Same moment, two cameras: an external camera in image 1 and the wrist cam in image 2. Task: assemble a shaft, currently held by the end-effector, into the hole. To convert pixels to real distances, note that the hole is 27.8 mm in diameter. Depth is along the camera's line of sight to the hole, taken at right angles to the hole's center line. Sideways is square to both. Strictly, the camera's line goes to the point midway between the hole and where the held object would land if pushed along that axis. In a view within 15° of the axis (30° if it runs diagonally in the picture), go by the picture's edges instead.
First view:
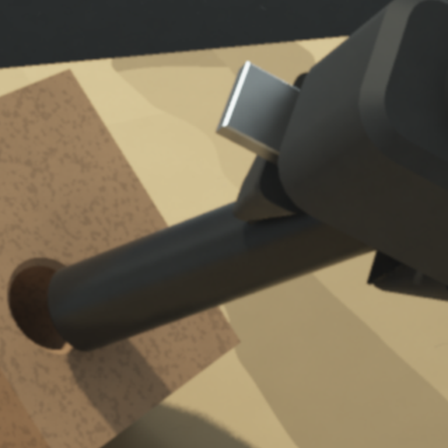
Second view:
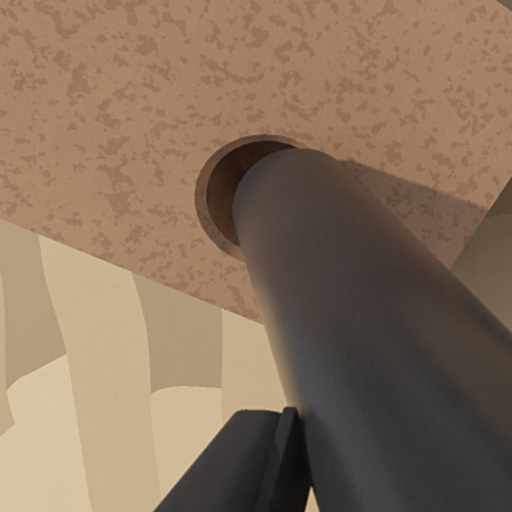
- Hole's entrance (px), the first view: [51, 305]
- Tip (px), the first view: [73, 310]
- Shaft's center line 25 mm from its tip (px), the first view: [137, 287]
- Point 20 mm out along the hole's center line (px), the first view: [90, 280]
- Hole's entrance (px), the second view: [270, 204]
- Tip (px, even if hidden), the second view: [297, 207]
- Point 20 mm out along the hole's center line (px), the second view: [260, 242]
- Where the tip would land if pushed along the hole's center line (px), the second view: [298, 202]
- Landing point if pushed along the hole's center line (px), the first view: [67, 314]
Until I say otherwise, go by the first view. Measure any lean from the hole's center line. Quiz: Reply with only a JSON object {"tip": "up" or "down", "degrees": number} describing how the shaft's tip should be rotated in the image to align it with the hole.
{"tip": "down", "degrees": 10}
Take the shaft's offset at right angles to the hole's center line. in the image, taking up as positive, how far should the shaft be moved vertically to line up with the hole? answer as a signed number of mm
+5.1 mm
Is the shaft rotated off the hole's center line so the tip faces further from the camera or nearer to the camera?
Nearer
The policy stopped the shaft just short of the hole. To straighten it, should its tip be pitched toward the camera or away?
Its tip should be pitched away from the camera.
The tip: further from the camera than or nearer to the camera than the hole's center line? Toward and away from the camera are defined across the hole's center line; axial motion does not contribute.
Further
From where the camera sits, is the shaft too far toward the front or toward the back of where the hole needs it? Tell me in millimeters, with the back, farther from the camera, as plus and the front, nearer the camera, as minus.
+3.2 mm
